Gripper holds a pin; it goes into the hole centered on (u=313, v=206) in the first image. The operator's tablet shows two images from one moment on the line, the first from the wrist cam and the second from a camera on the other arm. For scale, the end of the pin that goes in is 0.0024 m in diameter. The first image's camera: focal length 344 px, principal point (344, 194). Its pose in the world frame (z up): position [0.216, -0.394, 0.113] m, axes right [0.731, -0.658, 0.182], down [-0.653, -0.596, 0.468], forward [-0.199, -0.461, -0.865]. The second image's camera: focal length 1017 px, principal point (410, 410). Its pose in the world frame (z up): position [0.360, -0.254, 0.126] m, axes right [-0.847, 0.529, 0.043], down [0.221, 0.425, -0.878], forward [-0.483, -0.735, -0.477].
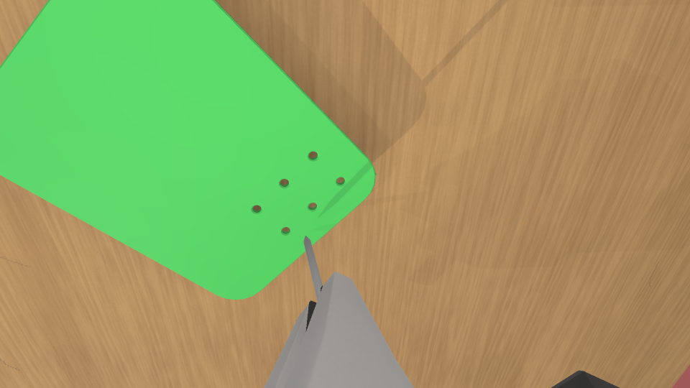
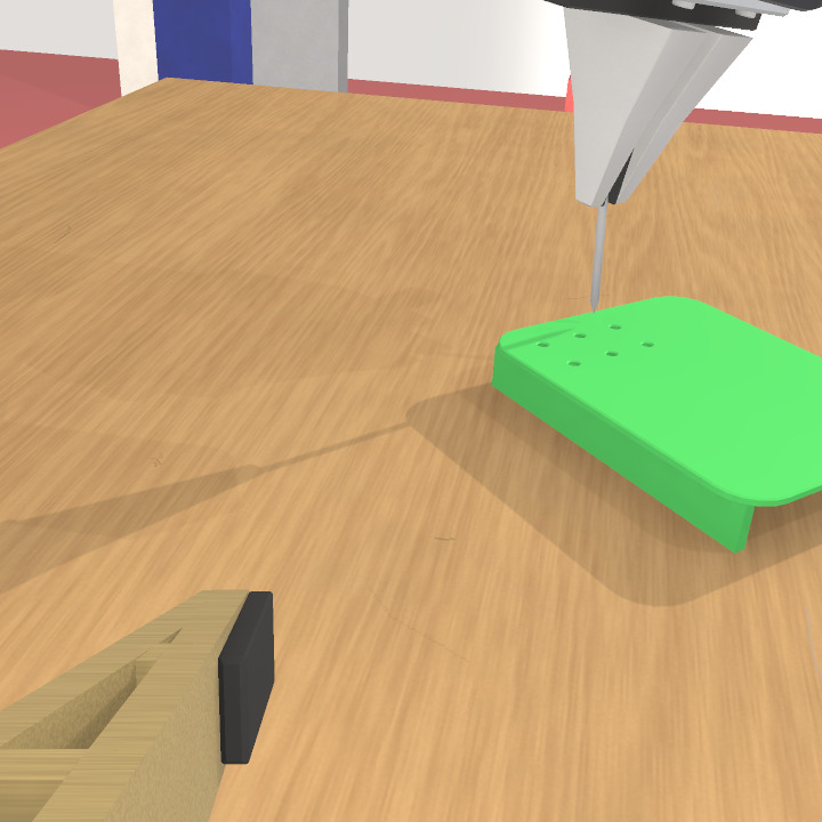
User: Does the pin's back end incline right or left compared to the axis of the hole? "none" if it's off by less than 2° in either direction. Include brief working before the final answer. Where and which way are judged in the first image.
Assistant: Leading end at (305, 236)
20 mm back along its center line: (314, 271)
If it were straight, that would be at (311, 275)
The difference has a component of 3.9 px right
At about 3.51 px/mm, that's 3.9 / 3.51 = 1.1 mm
Its back end leans asin(1.1 / 20) = 3° that way, so its leading end points left
Answer: Right
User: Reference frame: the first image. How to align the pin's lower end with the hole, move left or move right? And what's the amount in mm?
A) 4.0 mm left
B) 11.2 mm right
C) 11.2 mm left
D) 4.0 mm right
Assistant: D
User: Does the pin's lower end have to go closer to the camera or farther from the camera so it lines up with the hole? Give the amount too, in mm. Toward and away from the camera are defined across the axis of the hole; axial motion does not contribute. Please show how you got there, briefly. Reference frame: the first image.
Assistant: The first image: leading end at (305, 236), hole at (313, 206)
The second image: leading end at (593, 312), hole at (579, 335)
Let g be the gap along the axis, d the offset away from the first image's camera, and s the offset to the right in the first image
s ≈ -4.0 mm
In the first image it looks 9.2 mm out along the axis: 0.51 g + 0.86 d + 0.03 s = 9.2
In the second image it looks 6.6 mm out along the axis: 0.92 g + 0.4 d - 0.05 s = 6.6
Solving: g = 3.0 mm, d = 9.0 mm
Answer: 9.0 mm closer
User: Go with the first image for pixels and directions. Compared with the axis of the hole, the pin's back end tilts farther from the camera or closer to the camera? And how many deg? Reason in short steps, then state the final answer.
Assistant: If it were straight, the pin would be seen about 35° from end-on
It's seen about 32° from end-on
Its back end leans 35 - 32 = 3° closer to the camera, so its leading end points farther from the camera
Answer: 3° closer
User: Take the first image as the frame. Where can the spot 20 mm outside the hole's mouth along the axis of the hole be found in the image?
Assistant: (320, 242)
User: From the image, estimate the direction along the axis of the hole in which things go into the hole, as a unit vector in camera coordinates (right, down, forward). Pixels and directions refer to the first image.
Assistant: [-0.18, -0.47, 0.86]
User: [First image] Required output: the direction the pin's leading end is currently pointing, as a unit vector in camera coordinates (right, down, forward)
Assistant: [-0.23, -0.40, 0.89]
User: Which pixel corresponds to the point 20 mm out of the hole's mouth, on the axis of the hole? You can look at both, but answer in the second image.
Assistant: (588, 265)
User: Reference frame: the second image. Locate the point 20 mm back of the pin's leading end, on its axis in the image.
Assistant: (599, 245)
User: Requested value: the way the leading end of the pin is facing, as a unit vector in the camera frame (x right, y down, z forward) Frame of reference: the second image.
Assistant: [0.02, 0.85, 0.53]
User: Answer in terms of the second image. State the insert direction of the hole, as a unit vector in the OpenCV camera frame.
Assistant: [-0.04, 0.88, 0.48]
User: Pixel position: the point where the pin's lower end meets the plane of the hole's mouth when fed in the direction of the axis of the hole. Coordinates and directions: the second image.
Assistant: (592, 323)
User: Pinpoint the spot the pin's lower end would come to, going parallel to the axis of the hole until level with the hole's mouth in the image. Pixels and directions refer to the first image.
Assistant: (304, 230)
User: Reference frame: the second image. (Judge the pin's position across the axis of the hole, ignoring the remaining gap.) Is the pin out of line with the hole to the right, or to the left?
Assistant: right
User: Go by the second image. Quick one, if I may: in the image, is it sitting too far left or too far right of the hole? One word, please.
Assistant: right
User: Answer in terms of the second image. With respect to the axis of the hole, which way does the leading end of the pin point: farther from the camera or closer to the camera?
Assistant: Farther
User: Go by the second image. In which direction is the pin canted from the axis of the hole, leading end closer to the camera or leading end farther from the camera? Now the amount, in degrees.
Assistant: 4° farther
